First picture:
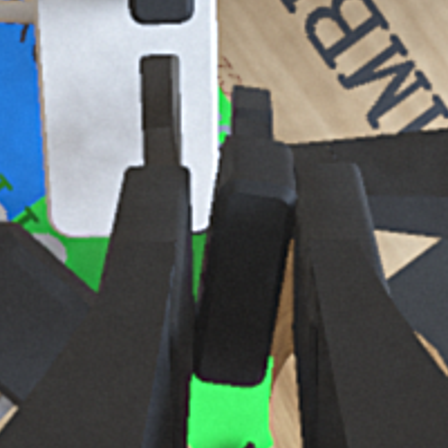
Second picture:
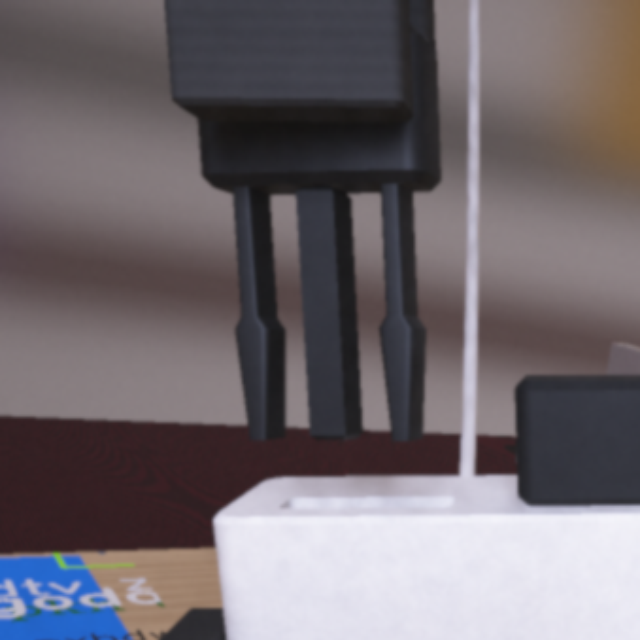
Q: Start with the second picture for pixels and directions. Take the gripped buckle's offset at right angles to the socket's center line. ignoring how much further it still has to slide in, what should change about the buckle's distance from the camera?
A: make it farther
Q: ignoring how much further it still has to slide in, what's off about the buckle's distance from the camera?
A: it's too close
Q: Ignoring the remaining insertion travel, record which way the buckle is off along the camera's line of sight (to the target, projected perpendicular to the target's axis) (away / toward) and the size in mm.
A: Toward, 9 mm
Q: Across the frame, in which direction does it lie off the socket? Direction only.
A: left
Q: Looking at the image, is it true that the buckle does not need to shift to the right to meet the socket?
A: No
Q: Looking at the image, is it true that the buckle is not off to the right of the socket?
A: Yes
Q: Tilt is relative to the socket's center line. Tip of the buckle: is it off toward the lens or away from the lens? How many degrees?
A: Toward the lens, 6°
